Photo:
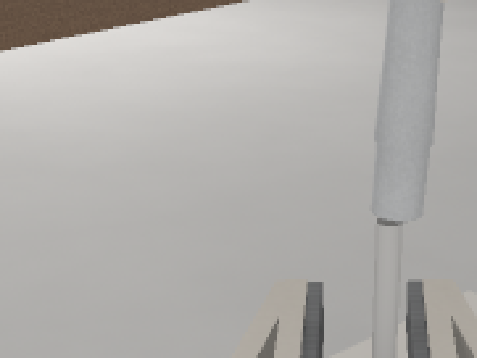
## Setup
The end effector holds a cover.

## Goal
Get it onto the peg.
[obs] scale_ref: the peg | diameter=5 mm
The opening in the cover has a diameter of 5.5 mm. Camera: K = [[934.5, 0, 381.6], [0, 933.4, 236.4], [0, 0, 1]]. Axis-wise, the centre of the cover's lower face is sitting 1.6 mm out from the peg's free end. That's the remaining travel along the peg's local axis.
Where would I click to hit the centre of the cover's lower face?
[396, 213]
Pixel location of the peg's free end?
[389, 221]
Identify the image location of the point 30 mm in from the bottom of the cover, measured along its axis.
[411, 56]
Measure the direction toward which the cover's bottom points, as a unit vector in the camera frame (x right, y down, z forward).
[-0.08, 0.93, 0.37]
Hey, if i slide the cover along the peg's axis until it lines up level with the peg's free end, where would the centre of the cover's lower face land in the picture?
[396, 220]
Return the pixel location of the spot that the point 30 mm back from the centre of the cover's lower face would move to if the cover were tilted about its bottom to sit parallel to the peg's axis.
[403, 56]
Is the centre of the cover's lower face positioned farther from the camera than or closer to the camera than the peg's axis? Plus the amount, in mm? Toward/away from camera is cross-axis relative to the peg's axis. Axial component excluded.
farther, 1 mm
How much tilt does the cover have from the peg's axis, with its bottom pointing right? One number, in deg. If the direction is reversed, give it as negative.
-3
